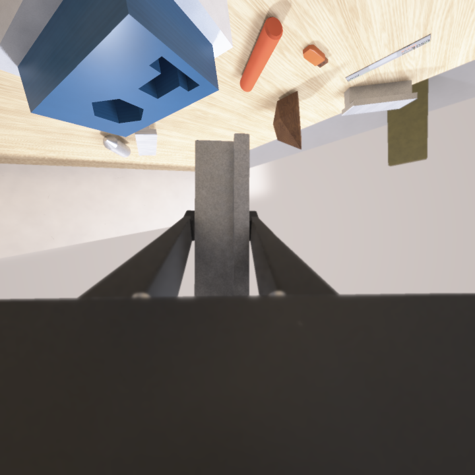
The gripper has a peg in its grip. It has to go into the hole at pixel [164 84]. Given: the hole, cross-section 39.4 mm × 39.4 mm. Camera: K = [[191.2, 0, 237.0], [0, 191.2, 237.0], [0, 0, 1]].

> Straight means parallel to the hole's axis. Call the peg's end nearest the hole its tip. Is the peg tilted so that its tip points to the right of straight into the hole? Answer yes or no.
yes
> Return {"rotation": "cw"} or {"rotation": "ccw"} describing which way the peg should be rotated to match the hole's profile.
{"rotation": "ccw"}
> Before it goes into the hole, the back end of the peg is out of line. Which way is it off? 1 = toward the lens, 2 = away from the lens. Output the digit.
1
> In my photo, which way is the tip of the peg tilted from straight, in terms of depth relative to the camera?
Away from the camera
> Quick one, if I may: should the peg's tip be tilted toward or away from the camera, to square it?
Toward
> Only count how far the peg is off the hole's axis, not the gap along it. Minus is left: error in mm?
35.3 mm
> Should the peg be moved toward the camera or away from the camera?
away from the camera
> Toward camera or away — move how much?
23.2 mm away from the camera.
